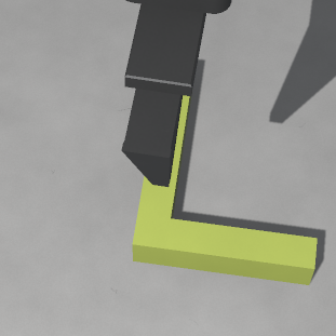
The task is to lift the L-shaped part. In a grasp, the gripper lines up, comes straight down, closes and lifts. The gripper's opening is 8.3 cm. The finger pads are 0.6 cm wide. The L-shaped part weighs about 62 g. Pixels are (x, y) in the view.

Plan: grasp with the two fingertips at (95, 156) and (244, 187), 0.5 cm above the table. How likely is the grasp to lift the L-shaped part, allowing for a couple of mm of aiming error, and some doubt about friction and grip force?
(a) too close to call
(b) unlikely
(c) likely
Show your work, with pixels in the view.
Way in: clear.
The fingers overlap it by 1.6 cm from their tips.
Width at the pads: 1.7 cm
Once gripped, the pads press on it head-on.
Weight: about 62 g
Center of mass: (193, 195), 2.3 cm horizontally from the middle of where it's gripped
The pads can hold that.
Answer: c
